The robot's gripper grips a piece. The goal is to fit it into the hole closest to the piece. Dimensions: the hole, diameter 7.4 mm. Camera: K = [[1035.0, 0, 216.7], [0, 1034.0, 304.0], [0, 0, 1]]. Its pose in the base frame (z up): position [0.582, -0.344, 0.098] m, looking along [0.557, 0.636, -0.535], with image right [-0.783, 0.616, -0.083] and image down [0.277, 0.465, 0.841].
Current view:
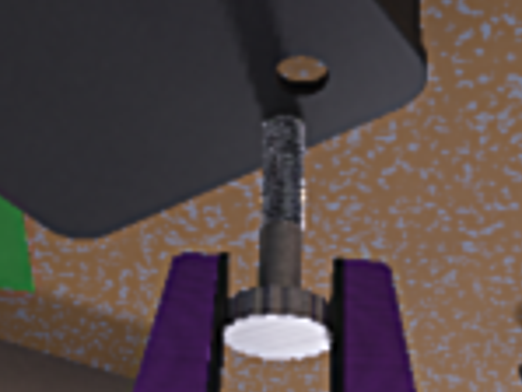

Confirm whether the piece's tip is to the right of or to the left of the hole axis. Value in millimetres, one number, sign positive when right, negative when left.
-1.9
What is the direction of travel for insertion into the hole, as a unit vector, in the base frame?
[0.00, 0.00, -1.00]
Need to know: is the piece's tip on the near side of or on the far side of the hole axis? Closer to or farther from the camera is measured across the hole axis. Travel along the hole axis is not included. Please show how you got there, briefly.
Leading end at (284, 126), hole at (301, 76)
Gap along the axis ≈ 0.5 mm
Pushed straight in, it lands at (284, 124)
Its miss has a component of 48.2 px to the far side
Scale that way ≈ 5.06 px/mm
Offset = 48.2 / 5.06 = 9.5 mm
Answer: Far side
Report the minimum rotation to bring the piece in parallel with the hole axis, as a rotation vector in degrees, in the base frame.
[7, -3, 0]
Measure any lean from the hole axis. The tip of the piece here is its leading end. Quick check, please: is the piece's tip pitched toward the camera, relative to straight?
Yes
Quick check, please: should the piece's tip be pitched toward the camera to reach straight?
No
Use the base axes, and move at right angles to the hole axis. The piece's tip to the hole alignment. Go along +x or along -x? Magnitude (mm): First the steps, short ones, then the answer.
Move right ≈ 1.9 mm, along [-0.80, 0.60, 0.00]
Move to the far side ≈ -9.5 mm, along [0.60, 0.80, 0.00]
x: 1.9 × -0.8 + -9.5 × 0.6 = -7.2 mm
Answer: -x, 7.2 mm
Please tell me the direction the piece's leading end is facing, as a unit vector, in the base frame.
[-0.06, -0.12, -0.99]
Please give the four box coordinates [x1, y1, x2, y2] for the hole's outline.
[274, 56, 328, 96]
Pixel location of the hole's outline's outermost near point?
(303, 56)
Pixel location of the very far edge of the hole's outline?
(300, 96)
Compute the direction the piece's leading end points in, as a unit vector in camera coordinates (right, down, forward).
[0.06, -0.90, 0.42]
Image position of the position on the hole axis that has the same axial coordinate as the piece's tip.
(301, 79)
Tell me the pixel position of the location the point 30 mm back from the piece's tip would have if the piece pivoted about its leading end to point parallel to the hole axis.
(273, 303)
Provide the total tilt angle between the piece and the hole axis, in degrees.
7°
